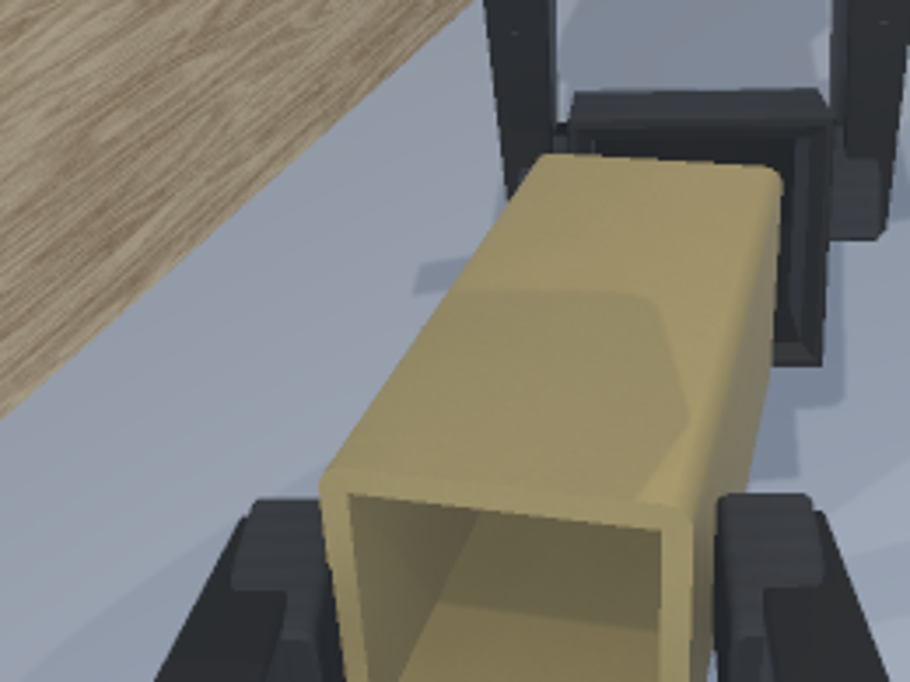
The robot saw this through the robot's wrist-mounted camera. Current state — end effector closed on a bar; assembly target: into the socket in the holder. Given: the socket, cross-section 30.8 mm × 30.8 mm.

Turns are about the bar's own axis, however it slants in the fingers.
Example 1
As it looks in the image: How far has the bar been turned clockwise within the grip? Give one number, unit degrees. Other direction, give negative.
0
